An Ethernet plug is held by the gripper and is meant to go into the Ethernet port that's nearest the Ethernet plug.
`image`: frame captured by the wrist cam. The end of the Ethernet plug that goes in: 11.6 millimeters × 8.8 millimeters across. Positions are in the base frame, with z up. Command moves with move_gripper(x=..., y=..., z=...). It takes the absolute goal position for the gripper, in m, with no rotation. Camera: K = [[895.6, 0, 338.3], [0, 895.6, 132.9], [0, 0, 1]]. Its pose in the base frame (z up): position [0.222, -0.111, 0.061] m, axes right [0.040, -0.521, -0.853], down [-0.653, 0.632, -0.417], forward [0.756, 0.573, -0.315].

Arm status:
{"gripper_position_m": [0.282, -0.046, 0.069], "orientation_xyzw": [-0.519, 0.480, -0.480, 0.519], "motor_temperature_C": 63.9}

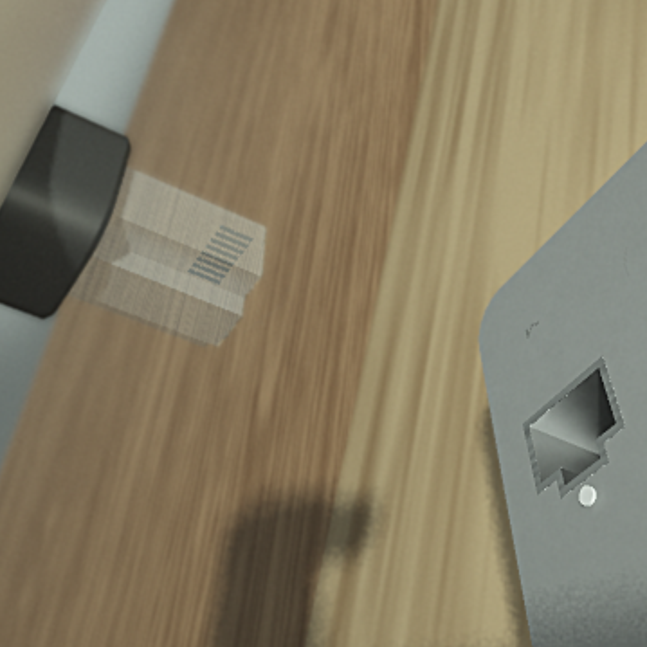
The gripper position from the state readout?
[0.282, -0.046, 0.069]

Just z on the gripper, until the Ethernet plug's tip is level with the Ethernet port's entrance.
move_gripper(x=0.282, y=-0.046, z=0.027)

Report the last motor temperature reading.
63.9 C

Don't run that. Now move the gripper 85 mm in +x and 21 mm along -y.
move_gripper(x=0.367, y=-0.067, z=0.069)
